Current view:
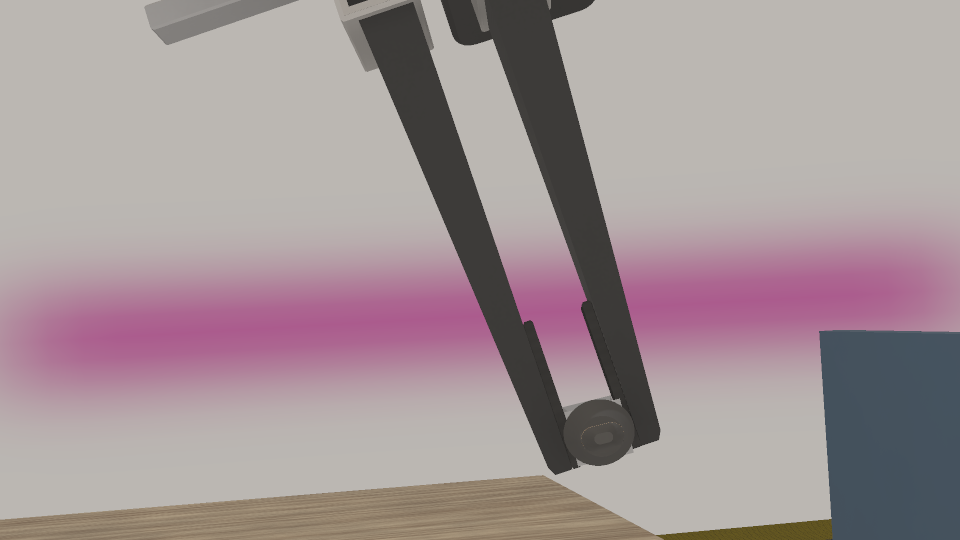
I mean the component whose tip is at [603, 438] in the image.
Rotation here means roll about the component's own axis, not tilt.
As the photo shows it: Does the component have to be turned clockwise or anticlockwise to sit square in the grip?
anticlockwise

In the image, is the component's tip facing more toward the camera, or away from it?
toward

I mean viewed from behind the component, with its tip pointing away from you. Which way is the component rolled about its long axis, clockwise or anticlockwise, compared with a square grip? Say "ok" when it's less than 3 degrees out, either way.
anticlockwise
